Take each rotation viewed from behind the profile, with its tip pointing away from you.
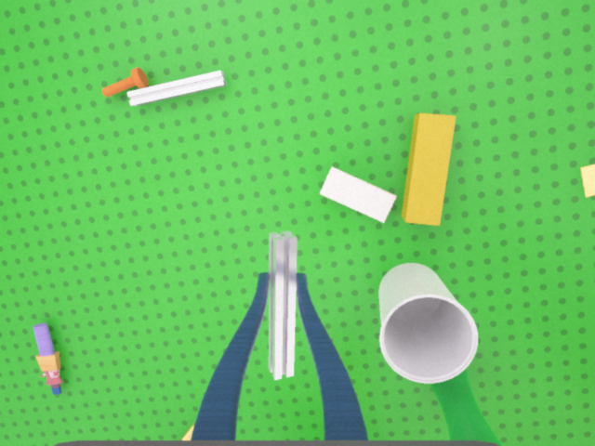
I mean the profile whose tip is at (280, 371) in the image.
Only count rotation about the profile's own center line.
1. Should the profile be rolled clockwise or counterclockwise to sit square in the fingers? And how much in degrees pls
21° clockwise
